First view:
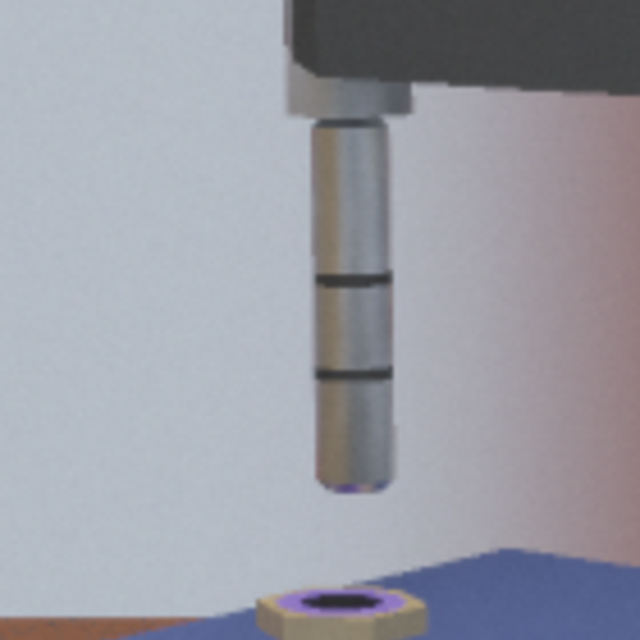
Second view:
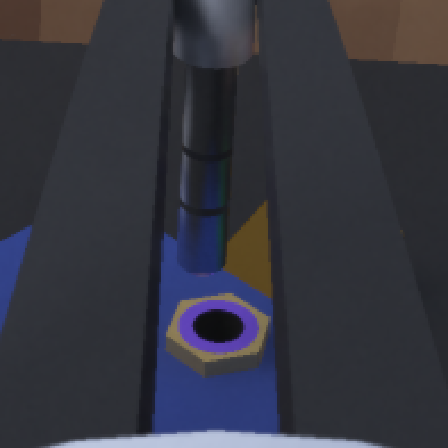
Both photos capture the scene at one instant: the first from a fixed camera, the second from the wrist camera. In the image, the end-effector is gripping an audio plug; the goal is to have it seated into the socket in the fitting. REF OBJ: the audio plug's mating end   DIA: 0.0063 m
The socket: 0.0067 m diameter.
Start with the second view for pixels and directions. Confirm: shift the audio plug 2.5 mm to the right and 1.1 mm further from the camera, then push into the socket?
Yes. It's already straight, so go ahead.

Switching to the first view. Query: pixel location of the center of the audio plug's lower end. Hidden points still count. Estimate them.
[355, 489]

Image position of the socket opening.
[341, 602]

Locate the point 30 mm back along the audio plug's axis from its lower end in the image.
[349, 114]

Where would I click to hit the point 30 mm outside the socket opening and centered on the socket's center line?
[337, 231]

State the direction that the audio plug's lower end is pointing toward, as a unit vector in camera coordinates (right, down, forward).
[0.02, 1.00, 0.01]

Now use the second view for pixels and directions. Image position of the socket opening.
[218, 326]

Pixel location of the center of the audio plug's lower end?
[201, 265]

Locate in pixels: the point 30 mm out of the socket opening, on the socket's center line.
[225, 115]

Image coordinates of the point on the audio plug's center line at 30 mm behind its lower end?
[212, 48]

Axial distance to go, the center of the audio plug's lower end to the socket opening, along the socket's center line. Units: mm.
9.5 mm

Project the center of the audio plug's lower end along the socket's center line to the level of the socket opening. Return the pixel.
[199, 331]

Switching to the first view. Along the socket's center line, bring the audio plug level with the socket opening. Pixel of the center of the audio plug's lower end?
[356, 608]

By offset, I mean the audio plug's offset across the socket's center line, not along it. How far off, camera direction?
2.4 mm too close to the camera.

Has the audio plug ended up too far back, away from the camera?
No
